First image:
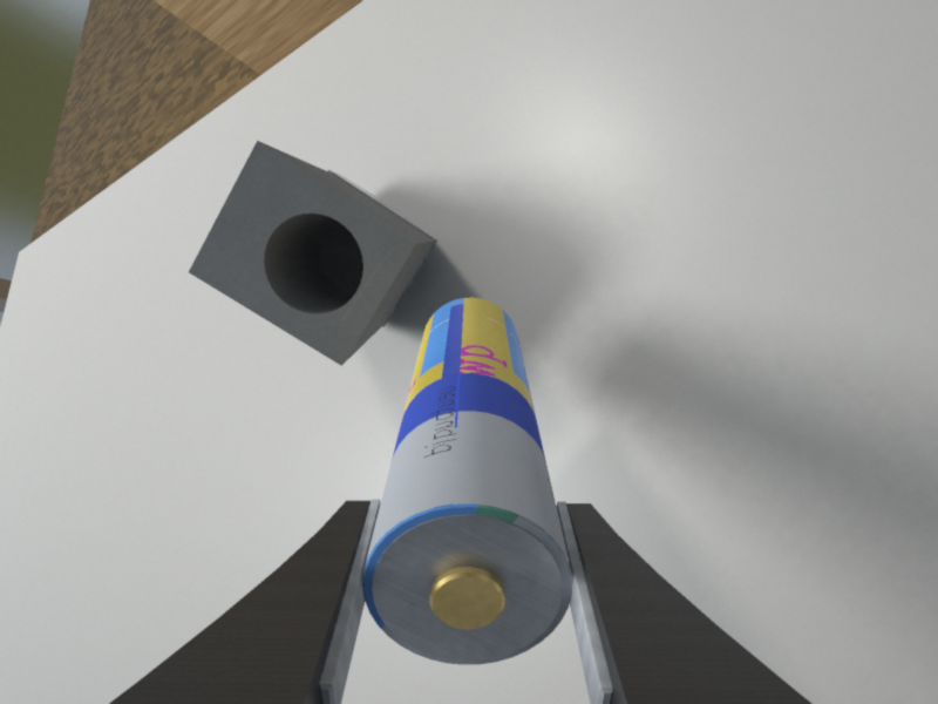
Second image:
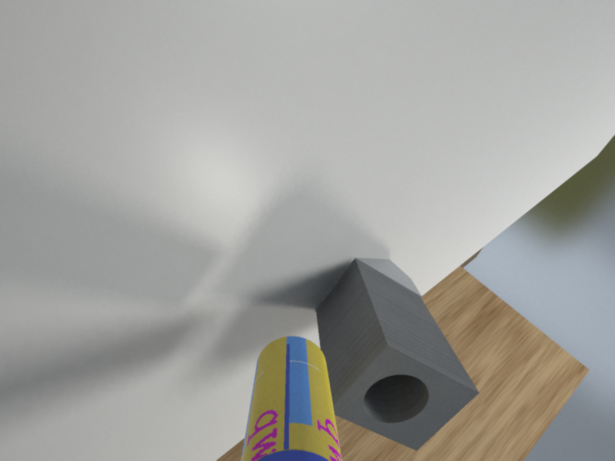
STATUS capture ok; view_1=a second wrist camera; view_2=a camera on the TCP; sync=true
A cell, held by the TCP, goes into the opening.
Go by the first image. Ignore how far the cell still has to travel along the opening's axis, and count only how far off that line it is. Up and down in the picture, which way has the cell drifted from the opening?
Down
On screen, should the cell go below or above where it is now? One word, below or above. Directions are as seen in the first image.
above
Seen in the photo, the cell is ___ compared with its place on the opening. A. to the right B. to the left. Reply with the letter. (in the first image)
A
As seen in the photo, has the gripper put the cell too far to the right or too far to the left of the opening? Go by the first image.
It has put it too far to the right.
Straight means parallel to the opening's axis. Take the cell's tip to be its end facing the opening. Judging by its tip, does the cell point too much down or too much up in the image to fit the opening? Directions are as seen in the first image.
up
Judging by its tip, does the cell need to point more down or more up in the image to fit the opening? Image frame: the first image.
down
